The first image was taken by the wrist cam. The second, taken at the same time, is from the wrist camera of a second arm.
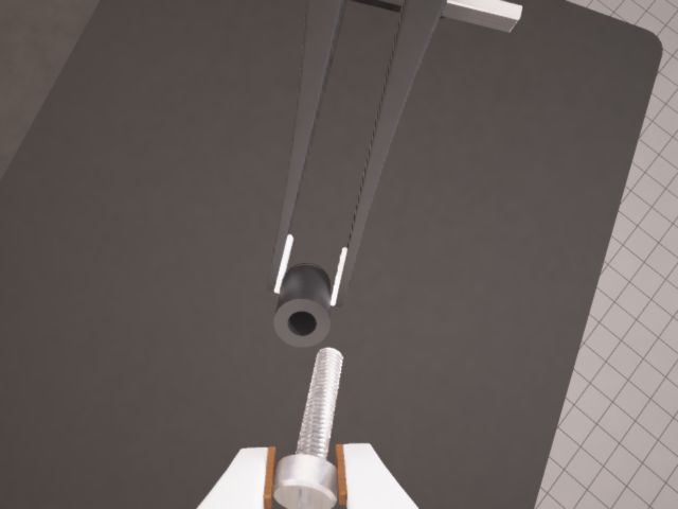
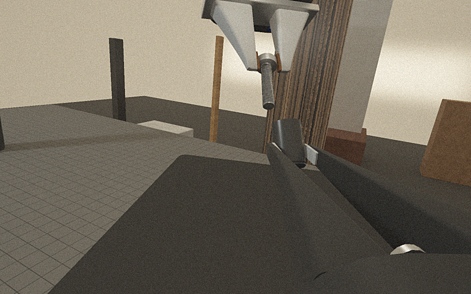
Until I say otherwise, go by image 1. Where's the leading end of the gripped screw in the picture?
(329,355)
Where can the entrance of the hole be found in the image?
(302,323)
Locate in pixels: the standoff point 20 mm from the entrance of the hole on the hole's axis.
(297,361)
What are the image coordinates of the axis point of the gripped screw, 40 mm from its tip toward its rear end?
(305,489)
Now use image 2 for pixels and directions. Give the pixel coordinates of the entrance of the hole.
(285,123)
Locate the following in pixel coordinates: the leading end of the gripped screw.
(268,106)
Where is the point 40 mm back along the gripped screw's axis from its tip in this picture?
(266,62)
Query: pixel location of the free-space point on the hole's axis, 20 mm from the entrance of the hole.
(282,94)
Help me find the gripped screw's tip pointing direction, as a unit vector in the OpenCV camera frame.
[-0.02, 0.87, -0.50]
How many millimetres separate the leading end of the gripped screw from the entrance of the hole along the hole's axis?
12.6 mm
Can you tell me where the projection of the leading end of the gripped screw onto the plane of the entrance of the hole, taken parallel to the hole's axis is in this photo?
(270,124)
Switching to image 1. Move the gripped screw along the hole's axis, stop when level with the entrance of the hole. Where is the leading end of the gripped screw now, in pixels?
(330,332)
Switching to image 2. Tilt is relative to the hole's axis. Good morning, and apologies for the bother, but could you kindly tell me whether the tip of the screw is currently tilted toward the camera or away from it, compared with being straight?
Toward
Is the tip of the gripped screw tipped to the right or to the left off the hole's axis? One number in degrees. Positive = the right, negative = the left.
-1
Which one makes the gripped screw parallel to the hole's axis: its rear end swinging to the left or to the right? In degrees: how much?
Left, 1 degree
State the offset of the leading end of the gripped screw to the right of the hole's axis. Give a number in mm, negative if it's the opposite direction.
-9.7
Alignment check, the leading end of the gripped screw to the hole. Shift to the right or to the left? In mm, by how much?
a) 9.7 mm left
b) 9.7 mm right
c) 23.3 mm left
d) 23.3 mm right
b
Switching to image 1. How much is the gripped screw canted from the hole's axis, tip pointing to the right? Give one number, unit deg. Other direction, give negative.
7
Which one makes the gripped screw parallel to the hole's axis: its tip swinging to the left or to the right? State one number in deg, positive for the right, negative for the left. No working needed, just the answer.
-7
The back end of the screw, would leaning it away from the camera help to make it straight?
No
